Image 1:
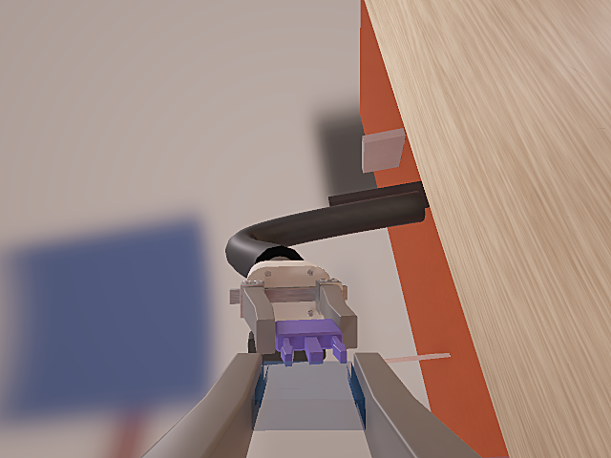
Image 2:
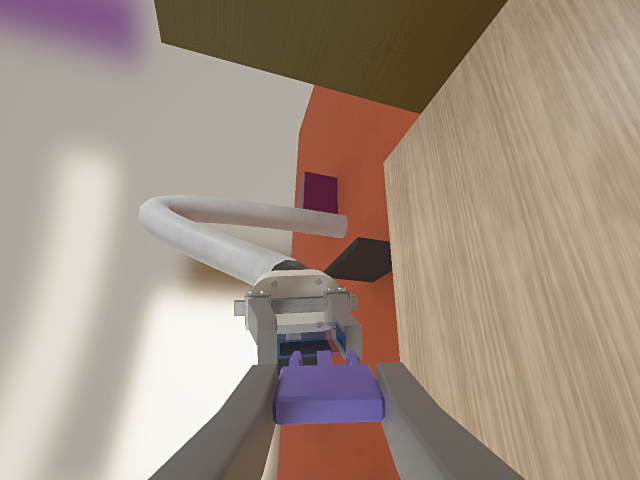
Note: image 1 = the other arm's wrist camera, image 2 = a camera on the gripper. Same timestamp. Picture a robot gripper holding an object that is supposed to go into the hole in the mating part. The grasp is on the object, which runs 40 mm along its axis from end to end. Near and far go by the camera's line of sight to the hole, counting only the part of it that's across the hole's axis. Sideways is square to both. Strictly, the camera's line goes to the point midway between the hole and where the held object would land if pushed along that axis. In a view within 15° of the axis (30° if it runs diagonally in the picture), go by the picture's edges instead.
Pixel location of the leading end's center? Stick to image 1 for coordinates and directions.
[316, 358]
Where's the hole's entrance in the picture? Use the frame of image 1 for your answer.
[307, 372]
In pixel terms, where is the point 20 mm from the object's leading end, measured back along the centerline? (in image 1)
[309, 340]
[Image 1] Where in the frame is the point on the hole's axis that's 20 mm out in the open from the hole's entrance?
[307, 349]
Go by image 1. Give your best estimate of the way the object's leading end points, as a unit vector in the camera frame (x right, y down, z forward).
[0.12, -0.02, -0.99]
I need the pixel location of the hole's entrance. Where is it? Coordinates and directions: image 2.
[312, 347]
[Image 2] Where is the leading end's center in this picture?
[323, 356]
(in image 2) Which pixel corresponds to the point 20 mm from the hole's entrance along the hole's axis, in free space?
[318, 365]
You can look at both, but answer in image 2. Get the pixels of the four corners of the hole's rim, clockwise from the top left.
[279, 342], [343, 338], [343, 351], [280, 356]
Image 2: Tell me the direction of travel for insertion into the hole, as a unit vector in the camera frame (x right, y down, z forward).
[-0.14, 0.01, 0.99]
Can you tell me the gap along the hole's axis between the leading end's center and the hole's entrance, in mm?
10.6
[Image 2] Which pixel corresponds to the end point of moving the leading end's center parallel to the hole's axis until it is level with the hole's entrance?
[320, 347]
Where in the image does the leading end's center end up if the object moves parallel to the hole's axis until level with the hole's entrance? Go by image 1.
[317, 371]
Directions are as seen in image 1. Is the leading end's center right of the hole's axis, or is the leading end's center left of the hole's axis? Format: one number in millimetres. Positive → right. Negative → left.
3.5
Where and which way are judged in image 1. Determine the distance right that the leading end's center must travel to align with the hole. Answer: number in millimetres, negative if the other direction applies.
-3.5
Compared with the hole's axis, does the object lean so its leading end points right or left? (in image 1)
right
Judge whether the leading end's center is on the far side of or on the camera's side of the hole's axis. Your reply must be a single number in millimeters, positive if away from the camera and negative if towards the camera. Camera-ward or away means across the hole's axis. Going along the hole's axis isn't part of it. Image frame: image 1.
-0.1
